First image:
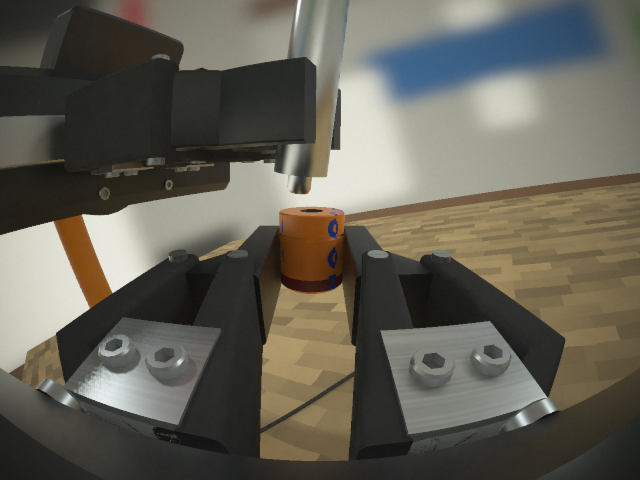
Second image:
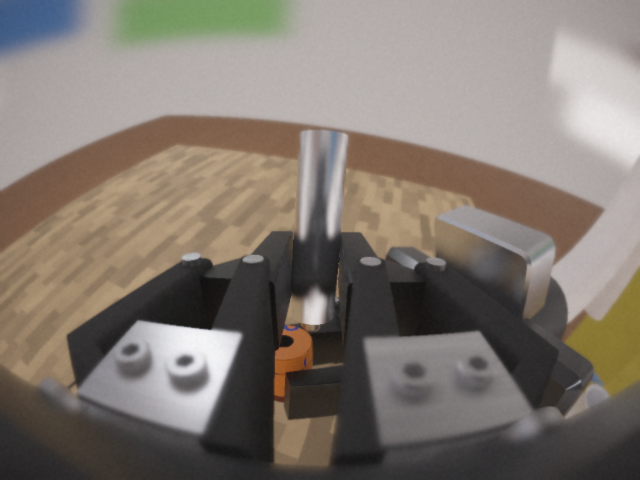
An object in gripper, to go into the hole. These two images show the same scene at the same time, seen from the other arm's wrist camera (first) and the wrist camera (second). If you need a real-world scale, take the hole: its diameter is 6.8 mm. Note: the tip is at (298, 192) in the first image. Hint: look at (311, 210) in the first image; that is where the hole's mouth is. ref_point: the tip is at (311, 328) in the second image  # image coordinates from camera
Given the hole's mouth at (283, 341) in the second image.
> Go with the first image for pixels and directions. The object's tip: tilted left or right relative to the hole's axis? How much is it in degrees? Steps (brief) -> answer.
Tip at (298, 192)
50 mm back along its center line: (320, 19)
If it were straight, that would be at (300, 25)
The difference has a component of 18.8 px right
At about 3.57 px/mm, that's 18.8 / 3.57 = 5.3 mm
Its back end leans asin(5.3 / 50) = 6° that way, so its tip points left
Final answer: Left, 6°
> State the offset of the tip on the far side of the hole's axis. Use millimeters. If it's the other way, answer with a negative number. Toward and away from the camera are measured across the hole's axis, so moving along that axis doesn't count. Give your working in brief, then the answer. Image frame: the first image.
The first image: tip at (298, 192), hole at (311, 210)
The second image: tip at (311, 328), hole at (283, 341)
Let g be the gap along the axis, d the offset away from the first image's camera, and s the offset to the right in the first image
s ≈ -3.9 mm
In the first image it looks 5.1 mm out along the axis: 0.99 g + 0.14 d = 5.1
In the second image it looks 9.6 mm across the axis (right is positive): -0.98 d - 0.21 s = 9.6
Solving: g = 6.4 mm, d = -9.0 mm
Final answer: -9.0
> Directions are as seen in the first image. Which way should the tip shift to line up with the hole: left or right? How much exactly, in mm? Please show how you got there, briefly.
Tip at (298, 192), hole at (311, 210)
Gap along the axis ≈ 6.5 mm
Pushed straight in, it lands at (298, 215)
Its miss has a component of 13.1 px left
Scale that way ≈ 3.38 px/mm
Offset = 13.1 / 3.38 = 3.9 mm
Final answer: Right, 3.9 mm
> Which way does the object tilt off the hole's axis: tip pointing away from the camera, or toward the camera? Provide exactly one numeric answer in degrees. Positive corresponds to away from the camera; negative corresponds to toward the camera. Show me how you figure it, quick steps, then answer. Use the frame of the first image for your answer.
Tip at (298, 192)
50 mm back along its center line: (320, 19)
If it were straight, that would be at (300, 25)
The difference has a component of 8.0 px toward the camera
At about 1.6 px/mm, that's 8.0 / 1.6 = 5.0 mm
Its back end leans asin(5.0 / 50) = 6° that way, so its tip points away from the camera
Final answer: 6
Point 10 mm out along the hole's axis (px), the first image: (311, 178)
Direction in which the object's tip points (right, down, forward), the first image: [-0.12, 0.94, 0.33]
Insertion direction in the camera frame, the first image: [-0.01, 0.97, 0.24]
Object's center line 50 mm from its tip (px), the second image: (321, 177)
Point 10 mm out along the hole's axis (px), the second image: (282, 318)
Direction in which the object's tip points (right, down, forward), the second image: [-0.07, 0.98, 0.19]
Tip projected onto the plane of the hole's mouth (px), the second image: (311, 342)
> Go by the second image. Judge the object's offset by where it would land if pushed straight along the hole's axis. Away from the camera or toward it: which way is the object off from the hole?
toward
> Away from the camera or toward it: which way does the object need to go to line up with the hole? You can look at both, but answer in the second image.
away
